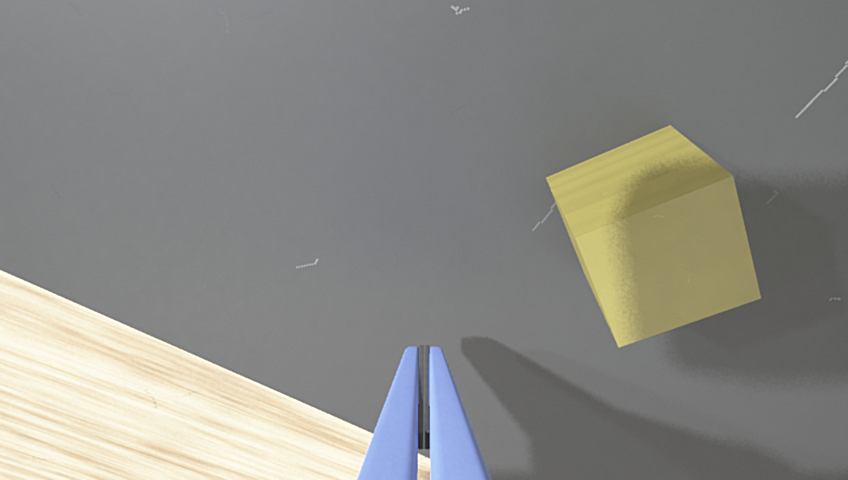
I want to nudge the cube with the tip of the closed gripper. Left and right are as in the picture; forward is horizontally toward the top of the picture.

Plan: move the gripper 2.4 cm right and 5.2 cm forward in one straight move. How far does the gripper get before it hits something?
All the way
